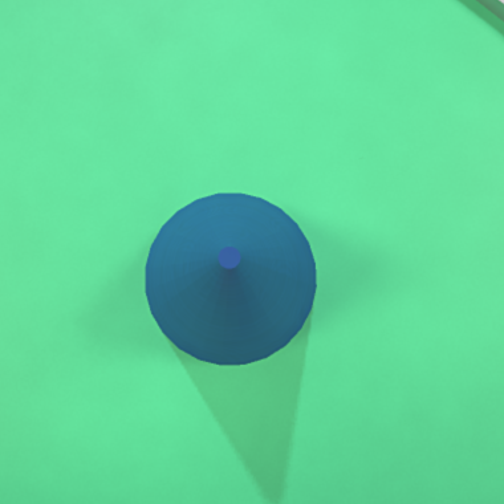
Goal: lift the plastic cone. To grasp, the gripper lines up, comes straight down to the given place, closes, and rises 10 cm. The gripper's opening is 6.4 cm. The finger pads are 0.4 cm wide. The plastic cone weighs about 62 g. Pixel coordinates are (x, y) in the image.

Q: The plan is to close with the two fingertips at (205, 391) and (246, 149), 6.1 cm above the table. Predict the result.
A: It's held firmly, and lifts cleanly.
